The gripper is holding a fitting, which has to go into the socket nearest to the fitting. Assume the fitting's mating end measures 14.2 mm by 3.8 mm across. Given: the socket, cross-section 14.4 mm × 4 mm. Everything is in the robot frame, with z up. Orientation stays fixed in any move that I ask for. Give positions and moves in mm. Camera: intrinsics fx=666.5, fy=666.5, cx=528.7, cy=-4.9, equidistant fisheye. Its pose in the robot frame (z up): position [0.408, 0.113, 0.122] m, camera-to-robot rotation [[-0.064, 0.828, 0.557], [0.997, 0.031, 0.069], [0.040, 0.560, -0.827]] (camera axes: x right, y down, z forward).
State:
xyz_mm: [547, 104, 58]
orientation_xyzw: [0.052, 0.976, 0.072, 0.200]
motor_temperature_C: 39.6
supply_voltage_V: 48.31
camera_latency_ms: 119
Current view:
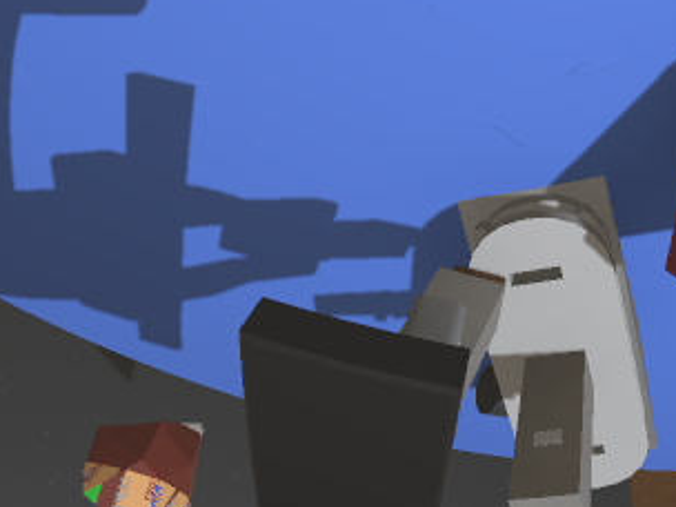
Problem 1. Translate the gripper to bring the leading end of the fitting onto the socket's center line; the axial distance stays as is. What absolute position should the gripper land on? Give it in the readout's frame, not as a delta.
[545, 119, 59]
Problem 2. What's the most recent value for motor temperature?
39.6 C
